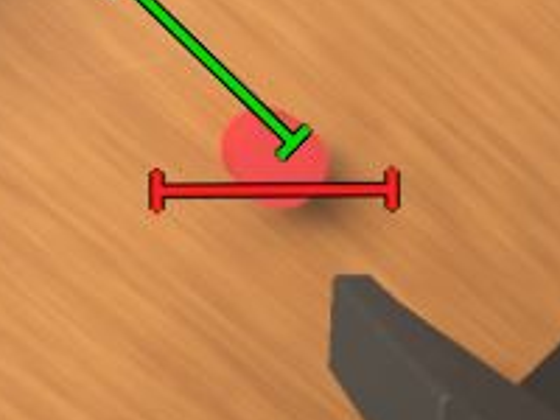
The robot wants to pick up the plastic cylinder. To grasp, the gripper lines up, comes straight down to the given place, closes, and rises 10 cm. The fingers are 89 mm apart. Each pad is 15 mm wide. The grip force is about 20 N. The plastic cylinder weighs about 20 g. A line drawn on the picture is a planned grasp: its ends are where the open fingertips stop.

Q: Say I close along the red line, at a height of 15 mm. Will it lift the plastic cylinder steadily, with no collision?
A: Yes.
